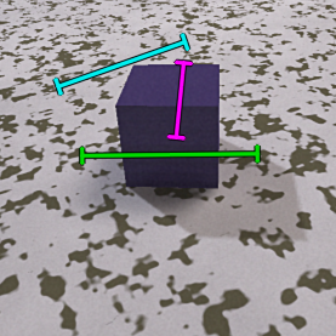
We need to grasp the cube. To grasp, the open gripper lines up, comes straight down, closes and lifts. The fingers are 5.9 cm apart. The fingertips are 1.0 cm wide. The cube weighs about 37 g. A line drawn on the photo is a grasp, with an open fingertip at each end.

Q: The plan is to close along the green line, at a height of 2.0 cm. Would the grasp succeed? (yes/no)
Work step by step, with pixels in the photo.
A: Open fingertips: (82, 155) and (257, 153)
Way in: clear.
Between the pads: nothing. They close 0.1 cm to the side of it.
Answer: no
